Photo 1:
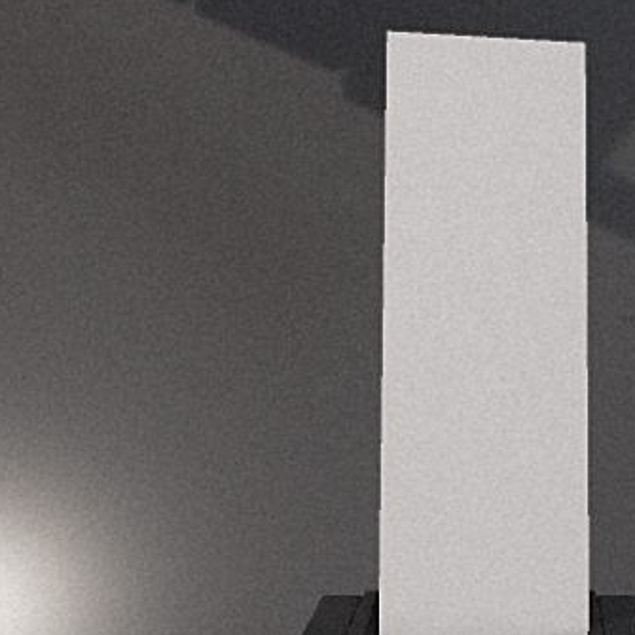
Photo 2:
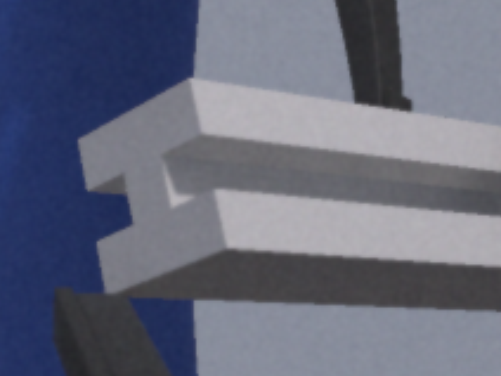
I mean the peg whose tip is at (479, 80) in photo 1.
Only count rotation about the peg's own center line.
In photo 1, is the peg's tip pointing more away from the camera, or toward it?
Away
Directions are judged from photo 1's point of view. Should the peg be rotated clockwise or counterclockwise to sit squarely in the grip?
Counterclockwise
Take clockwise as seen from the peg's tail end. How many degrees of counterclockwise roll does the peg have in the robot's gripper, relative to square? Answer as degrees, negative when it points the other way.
-7
